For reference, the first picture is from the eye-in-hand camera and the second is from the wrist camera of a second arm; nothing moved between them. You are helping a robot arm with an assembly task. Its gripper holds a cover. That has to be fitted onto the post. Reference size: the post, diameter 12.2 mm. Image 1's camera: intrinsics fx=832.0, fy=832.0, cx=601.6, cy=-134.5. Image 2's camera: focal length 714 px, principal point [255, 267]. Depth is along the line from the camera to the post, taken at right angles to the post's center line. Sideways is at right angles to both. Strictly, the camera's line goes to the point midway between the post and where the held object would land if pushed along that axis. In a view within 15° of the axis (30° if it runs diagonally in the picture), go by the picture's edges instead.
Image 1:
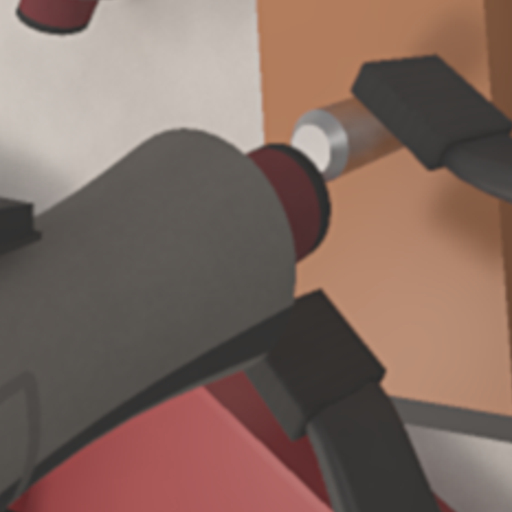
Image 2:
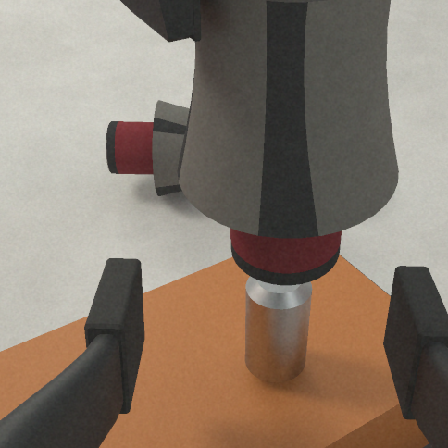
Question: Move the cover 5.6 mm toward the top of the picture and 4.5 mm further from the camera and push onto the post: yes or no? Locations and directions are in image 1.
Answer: No. Tilt the cover's back end 4 degrees toward the top of the picture, pivoting on its leading end. Then make that move, and guide it straight on.
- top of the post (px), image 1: [310, 149]
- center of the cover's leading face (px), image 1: [284, 200]
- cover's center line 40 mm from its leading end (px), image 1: [15, 354]
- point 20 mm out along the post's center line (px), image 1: [212, 188]
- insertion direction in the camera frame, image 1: [0.39, 0.03, 0.92]
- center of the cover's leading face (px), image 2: [285, 248]
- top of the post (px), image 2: [279, 278]
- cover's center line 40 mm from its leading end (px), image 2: [291, 8]
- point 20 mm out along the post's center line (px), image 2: [284, 185]
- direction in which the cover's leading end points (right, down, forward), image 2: [0.01, 0.72, 0.69]
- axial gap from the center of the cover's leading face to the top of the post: 12.6 mm
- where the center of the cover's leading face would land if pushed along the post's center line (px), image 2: [282, 305]
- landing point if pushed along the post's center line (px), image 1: [341, 174]

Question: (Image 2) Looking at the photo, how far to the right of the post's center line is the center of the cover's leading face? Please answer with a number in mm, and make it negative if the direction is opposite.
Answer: 0.7

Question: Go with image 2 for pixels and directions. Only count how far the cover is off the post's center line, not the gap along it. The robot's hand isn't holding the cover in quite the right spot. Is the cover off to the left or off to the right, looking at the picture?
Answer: It's off to the right.

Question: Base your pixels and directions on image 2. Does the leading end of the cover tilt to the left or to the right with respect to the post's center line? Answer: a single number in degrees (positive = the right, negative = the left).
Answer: 1

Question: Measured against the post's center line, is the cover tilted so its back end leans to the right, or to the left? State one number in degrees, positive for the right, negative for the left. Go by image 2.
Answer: -1
